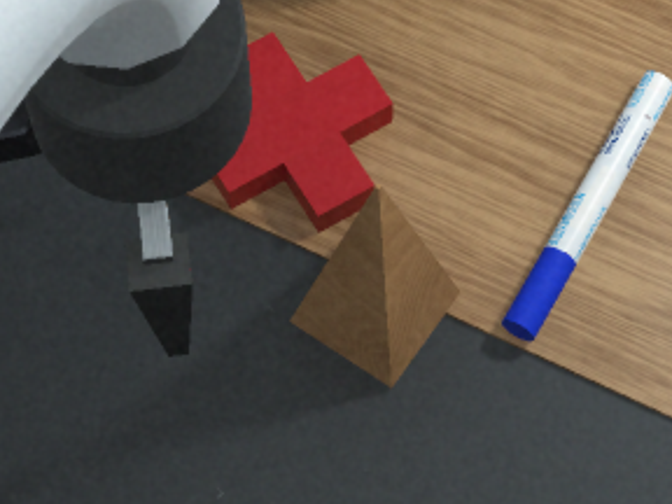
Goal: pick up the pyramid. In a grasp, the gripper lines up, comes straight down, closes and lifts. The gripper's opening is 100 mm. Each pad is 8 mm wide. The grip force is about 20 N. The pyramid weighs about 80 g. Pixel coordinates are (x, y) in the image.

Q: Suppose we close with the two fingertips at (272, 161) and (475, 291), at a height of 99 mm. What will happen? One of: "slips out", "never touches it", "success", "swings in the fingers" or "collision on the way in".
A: success
